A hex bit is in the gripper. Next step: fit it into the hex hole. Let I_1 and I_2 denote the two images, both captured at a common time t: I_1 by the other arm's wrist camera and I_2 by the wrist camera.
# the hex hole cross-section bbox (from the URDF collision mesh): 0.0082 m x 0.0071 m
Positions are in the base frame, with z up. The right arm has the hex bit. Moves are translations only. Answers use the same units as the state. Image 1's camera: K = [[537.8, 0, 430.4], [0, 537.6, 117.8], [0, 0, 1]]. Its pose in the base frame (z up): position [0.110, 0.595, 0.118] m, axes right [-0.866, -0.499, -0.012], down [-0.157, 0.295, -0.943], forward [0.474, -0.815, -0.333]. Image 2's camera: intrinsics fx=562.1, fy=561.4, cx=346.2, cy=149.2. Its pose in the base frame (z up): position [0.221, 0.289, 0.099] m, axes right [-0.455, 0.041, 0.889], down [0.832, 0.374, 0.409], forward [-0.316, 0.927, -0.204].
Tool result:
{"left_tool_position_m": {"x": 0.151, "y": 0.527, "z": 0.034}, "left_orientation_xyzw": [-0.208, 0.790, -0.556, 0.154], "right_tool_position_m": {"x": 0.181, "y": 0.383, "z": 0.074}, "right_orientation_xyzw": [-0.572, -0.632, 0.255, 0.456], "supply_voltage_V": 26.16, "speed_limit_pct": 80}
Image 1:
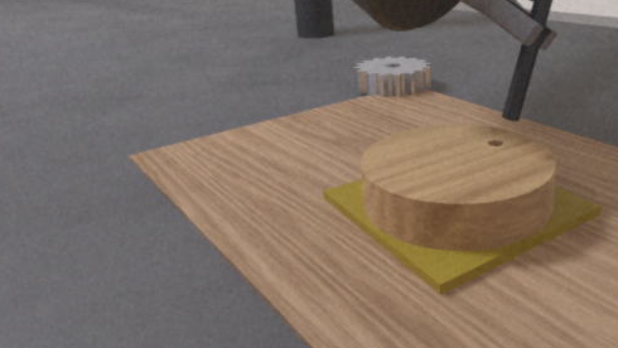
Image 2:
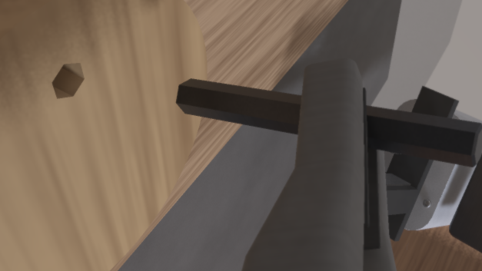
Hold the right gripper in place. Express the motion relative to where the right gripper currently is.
{"x": 0.000, "y": 0.000, "z": 0.000}
